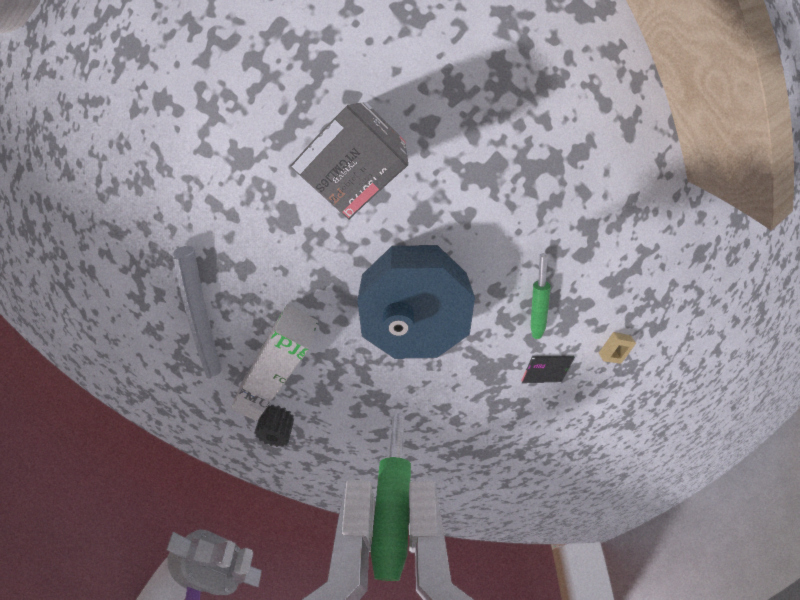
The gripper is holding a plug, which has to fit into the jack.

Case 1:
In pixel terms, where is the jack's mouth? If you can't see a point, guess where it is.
(398, 328)
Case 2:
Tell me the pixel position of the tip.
(398, 415)
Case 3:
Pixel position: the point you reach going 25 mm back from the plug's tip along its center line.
(393, 485)
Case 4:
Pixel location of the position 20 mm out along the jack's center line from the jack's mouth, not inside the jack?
(398, 361)
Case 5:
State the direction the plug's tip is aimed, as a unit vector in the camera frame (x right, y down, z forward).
[0.05, -0.57, 0.82]
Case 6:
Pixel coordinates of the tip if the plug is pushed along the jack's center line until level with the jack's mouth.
(398, 328)
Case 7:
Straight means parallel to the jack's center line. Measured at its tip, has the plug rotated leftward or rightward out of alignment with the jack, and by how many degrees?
Rightward, 3°
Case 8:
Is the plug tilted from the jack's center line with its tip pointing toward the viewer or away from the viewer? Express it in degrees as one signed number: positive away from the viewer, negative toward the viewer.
0
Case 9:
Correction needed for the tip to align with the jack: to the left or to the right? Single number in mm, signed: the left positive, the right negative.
0
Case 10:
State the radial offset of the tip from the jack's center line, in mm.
0
